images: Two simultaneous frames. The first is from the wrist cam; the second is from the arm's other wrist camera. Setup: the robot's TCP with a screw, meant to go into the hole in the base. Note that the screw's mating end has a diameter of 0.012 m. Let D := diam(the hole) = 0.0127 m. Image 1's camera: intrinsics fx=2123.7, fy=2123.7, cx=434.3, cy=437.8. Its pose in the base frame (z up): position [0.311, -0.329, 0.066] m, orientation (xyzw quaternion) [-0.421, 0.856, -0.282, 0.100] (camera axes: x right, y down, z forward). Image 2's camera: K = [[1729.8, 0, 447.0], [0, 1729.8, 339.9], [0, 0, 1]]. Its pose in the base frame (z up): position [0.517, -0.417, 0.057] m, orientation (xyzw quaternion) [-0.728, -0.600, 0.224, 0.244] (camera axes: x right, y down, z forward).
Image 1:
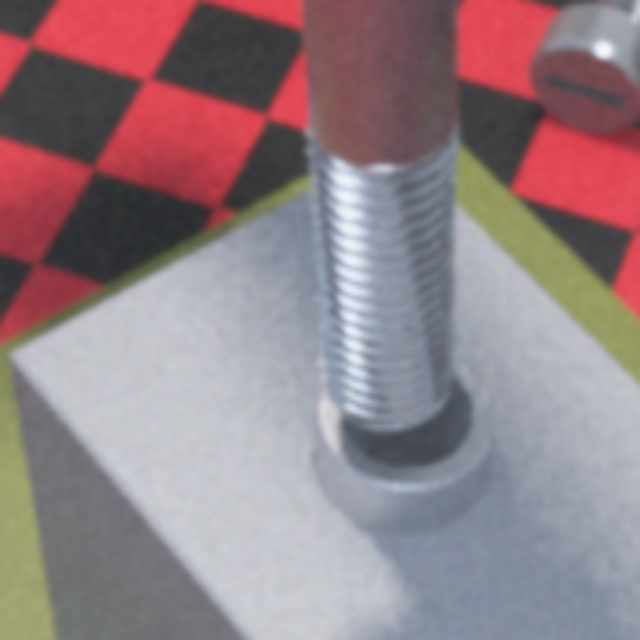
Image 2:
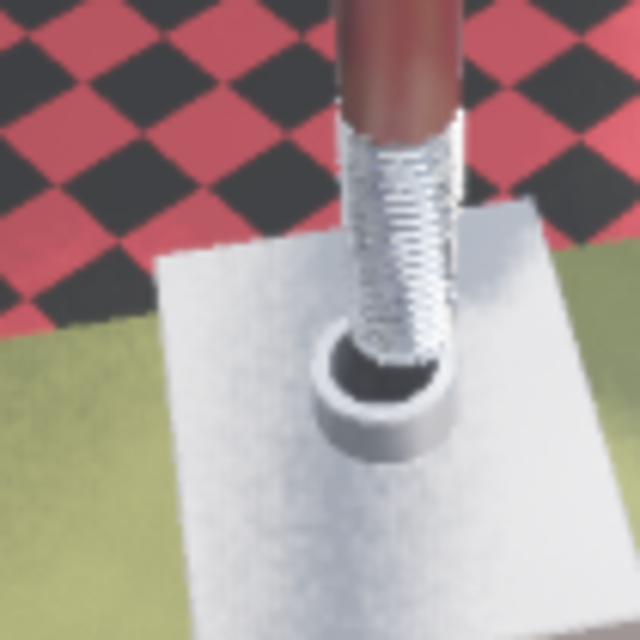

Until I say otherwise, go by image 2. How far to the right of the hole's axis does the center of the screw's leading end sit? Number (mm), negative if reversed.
2
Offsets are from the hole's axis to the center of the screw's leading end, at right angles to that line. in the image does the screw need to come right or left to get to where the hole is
left
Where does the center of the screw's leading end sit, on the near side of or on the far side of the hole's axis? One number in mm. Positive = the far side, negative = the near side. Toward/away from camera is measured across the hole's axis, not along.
0
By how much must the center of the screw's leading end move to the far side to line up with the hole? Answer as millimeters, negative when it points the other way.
0
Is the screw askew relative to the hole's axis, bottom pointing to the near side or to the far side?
far side
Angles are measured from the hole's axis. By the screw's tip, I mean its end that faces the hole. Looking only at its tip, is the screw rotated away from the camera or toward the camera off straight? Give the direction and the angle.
Away from the camera, 2.1°
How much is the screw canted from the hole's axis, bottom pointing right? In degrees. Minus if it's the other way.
-2.7
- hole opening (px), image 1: (406, 412)
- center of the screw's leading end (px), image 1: (387, 380)
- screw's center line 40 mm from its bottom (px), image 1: (381, 67)
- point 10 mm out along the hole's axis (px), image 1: (412, 348)
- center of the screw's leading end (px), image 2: (401, 325)
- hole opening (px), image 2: (383, 361)
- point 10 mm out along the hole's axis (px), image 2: (377, 304)
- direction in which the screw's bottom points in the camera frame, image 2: [-0.02, 0.60, 0.80]
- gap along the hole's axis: 6 mm
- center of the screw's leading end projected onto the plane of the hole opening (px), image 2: (404, 360)
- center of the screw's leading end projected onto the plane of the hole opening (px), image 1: (384, 421)
